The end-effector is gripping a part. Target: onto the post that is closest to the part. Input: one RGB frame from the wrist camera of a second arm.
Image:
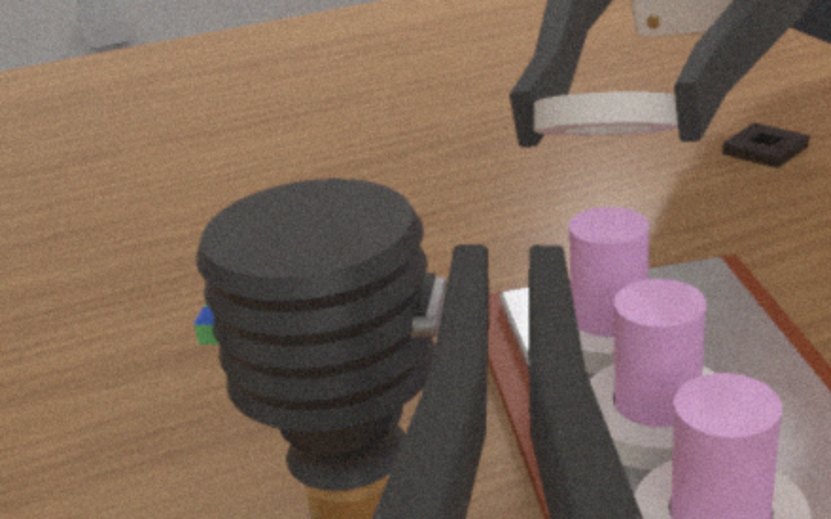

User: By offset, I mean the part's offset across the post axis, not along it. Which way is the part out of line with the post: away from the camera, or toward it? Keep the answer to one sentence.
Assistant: It is out of line away from the camera.
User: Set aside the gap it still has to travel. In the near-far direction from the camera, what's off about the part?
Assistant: It's too far from the camera.
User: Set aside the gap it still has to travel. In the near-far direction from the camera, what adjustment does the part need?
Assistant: Move it nearer the camera.
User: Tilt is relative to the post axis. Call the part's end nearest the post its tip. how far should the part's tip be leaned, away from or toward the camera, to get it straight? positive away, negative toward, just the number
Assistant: +28°
